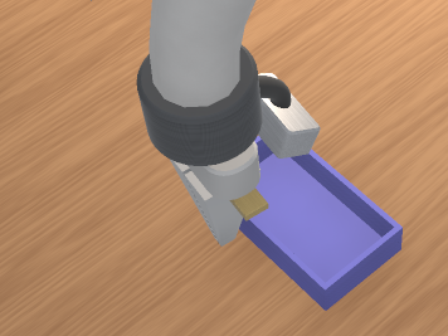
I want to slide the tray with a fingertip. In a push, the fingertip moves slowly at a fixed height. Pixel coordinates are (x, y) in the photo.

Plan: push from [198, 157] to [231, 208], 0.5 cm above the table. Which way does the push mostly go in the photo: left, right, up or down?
down

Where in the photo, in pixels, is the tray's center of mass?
[301, 216]

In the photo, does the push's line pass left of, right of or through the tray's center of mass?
Left of it

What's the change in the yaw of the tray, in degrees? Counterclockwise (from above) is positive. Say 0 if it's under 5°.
12
